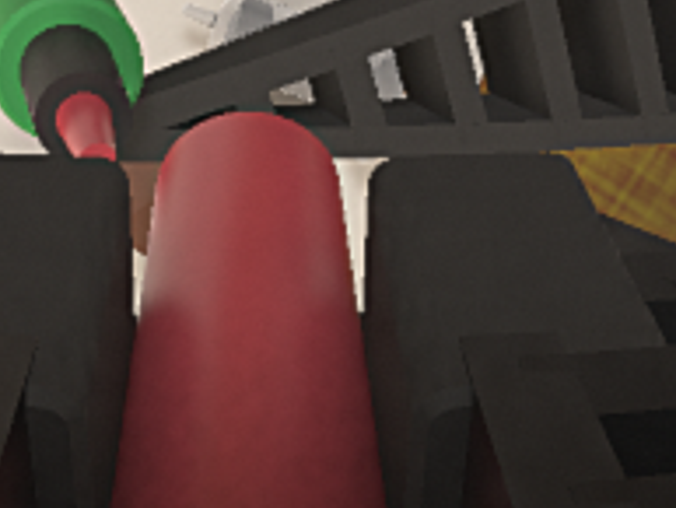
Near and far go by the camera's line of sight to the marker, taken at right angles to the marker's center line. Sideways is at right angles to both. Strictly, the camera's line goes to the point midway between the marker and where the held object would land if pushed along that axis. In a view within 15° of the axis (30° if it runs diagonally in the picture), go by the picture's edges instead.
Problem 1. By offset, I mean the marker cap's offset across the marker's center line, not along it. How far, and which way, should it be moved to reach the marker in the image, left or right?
7 mm left
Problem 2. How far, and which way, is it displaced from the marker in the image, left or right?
7 mm right
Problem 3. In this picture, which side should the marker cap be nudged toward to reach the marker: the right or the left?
It should be nudged toward the left.
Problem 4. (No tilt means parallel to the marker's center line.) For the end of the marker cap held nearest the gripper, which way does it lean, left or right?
left
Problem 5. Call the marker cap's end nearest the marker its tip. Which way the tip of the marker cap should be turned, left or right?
It should be turned to the left.
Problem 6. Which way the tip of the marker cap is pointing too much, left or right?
It points too much to the right.
